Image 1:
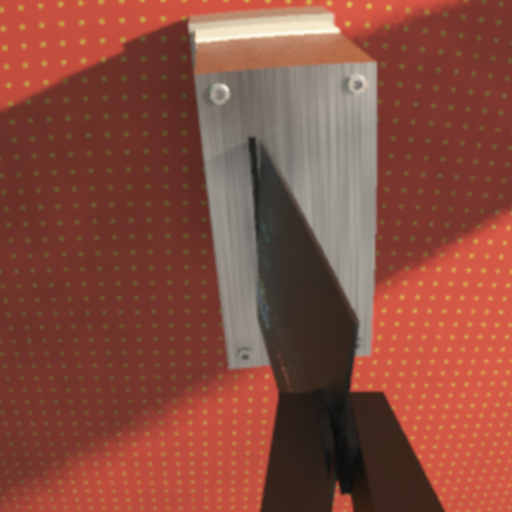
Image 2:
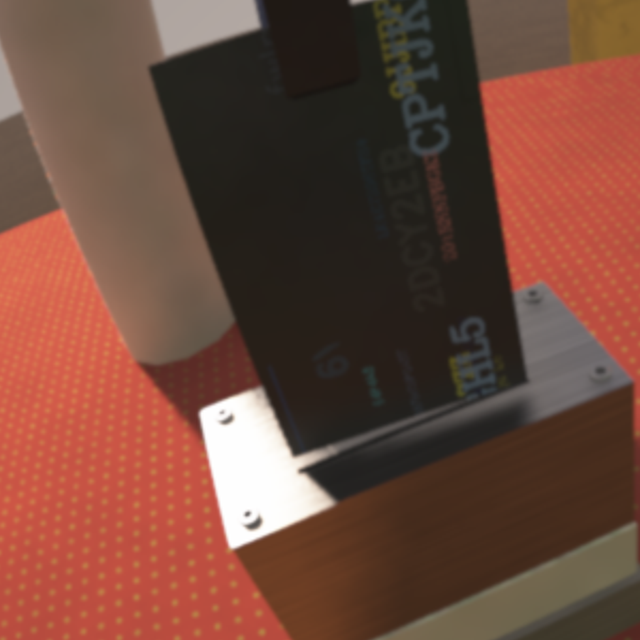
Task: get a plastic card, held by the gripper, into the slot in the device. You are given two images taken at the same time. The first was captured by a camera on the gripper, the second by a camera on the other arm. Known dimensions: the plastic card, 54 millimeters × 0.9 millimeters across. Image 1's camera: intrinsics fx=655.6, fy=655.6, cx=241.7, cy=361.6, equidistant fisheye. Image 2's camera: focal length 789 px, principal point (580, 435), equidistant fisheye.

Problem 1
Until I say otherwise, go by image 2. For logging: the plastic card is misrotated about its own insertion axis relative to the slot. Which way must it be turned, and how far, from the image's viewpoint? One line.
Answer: counterclockwise 5.0 degrees

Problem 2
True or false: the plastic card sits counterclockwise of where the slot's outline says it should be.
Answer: False.

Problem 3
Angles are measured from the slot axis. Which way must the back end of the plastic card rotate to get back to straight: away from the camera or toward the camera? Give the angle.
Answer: Toward the camera, 4.6°

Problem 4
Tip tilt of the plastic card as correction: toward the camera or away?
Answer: As correction, the tip should be tilted 4.6° away from the camera.
